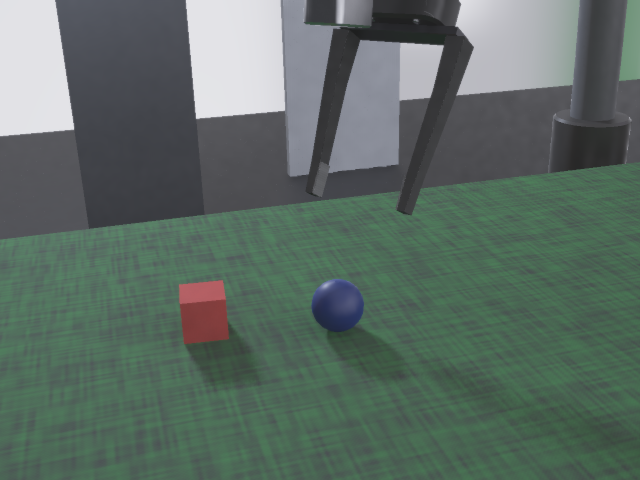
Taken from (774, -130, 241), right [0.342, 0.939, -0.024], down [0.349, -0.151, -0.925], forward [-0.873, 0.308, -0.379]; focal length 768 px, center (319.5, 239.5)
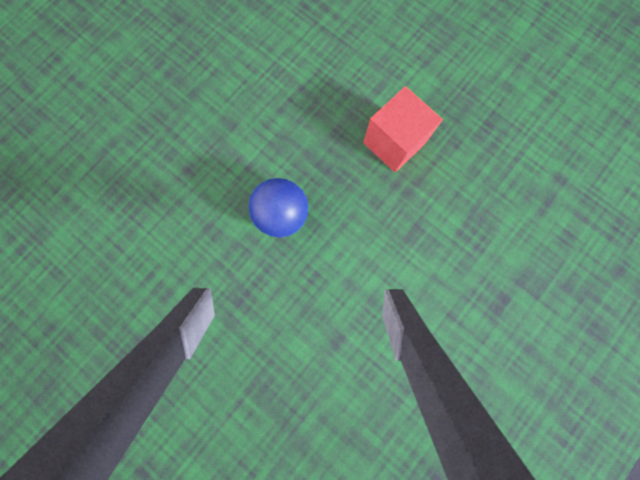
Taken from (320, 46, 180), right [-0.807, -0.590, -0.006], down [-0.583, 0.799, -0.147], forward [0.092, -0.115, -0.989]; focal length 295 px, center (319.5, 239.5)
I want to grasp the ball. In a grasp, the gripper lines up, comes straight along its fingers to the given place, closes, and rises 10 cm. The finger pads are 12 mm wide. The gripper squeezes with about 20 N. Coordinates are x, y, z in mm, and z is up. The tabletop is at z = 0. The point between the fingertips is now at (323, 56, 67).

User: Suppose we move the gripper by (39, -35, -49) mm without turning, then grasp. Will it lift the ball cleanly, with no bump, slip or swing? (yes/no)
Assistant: yes

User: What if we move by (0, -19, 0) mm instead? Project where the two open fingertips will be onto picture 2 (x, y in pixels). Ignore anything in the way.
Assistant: (244, 261) and (411, 262)

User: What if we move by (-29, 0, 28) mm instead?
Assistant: (258, 372) and (493, 374)
